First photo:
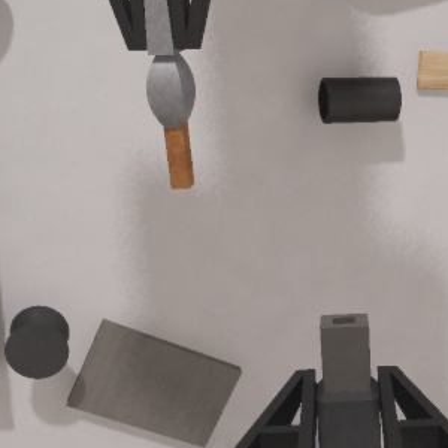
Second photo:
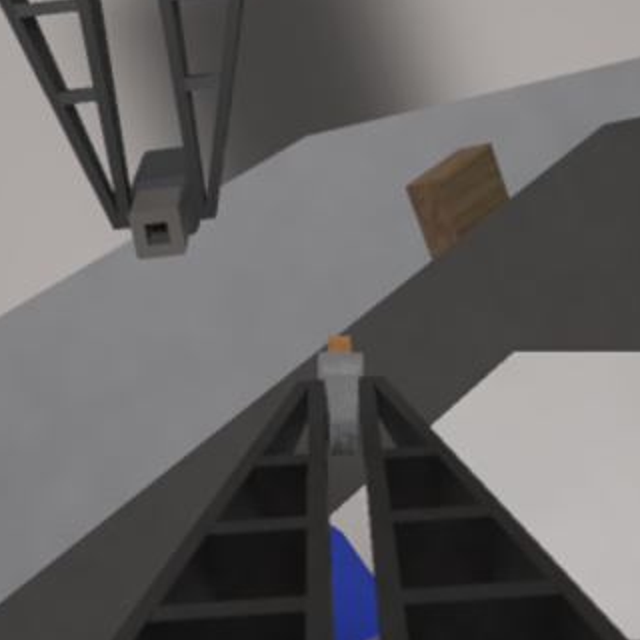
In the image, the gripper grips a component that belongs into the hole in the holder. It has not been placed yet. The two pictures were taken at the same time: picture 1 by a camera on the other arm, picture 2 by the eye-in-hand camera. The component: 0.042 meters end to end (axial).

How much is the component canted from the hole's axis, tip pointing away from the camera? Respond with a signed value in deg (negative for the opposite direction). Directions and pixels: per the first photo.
+9
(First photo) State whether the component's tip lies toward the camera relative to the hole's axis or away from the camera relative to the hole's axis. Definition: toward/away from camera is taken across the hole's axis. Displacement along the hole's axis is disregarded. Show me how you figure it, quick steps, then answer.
The first photo: tip at [183, 186], hole at [344, 320]
The second photo: tip at [338, 346], hole at [157, 233]
Let g be the gap along the axis, d the offset away from the first photo's camera, and s the offset to the right in the first photo
s ≈ -29.4 mm
In the first photo it looks 28.3 mm out along the axis: 0.96 g + 0.27 d + 0.03 s = 28.3
In the second photo it looks 9.5 mm out along the axis: 0.37 g + 0.8 d + 0.48 s = 9.5
Solving: g = 25.4 mm, d = 17.8 mm
Final answer: away
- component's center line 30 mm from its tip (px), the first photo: [163, 26]
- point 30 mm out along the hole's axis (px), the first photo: [336, 161]
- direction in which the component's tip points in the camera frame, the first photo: [0.03, 0.89, 0.45]
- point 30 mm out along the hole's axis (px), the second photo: [138, 299]
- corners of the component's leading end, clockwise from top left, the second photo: [327, 335], [349, 335], [349, 356], [327, 356]
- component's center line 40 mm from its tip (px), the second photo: [342, 432]
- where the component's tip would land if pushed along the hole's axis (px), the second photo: [332, 288]
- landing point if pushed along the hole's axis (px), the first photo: [195, 307]
